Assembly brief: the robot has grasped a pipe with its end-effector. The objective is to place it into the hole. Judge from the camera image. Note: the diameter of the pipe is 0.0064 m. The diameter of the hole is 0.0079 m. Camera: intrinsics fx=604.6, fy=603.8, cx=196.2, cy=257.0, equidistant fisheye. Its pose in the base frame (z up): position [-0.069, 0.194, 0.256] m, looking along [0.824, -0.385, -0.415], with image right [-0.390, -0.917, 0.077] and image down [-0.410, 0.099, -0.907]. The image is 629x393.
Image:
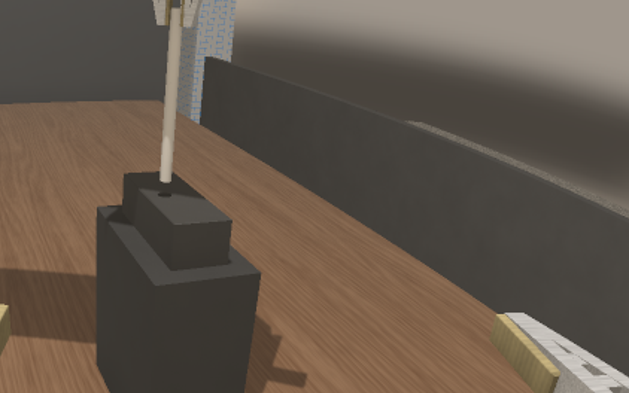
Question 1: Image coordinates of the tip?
[165, 180]
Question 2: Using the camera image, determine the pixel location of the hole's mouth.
[164, 194]
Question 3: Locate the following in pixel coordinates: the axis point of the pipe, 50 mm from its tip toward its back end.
[171, 91]
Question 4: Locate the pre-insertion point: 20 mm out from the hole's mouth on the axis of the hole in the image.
[166, 160]
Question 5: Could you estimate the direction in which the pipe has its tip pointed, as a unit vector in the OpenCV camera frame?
[-0.08, 0.91, 0.41]
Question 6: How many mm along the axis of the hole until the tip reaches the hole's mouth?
8.2 mm
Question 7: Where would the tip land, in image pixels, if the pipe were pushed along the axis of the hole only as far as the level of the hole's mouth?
[164, 194]
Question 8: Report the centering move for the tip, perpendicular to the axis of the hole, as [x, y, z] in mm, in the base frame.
[-0.7, 0.3, 0.0]
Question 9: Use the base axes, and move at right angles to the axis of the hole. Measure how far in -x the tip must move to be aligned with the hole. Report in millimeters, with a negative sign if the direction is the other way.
0.7
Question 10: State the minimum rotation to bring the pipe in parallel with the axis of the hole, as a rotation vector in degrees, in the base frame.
[0, 0, 0]
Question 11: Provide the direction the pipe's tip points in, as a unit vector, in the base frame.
[0.00, 0.00, -1.00]
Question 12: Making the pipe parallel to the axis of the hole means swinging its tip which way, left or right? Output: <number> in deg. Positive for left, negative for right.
0
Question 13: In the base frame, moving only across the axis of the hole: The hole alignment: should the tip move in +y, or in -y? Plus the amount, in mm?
+y, 0.3 mm
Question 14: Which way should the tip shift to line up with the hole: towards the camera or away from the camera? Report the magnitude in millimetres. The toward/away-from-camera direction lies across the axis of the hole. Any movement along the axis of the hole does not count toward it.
Can't tell exactly from this view: probably between 6.0 mm towards and 5.0 mm away. A closer look or another angle would help.
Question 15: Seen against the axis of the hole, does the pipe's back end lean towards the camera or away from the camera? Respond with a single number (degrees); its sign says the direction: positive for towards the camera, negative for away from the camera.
0
